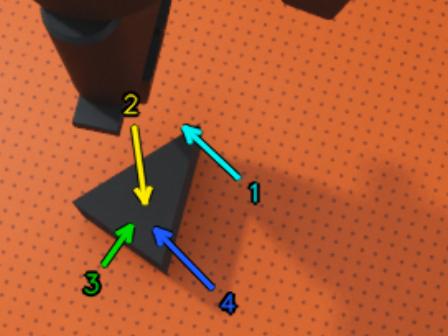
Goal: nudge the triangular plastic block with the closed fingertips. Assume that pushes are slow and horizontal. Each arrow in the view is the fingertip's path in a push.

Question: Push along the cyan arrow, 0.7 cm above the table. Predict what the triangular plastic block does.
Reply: It slides, and turns counterclockwise by about 25° (seen from above).
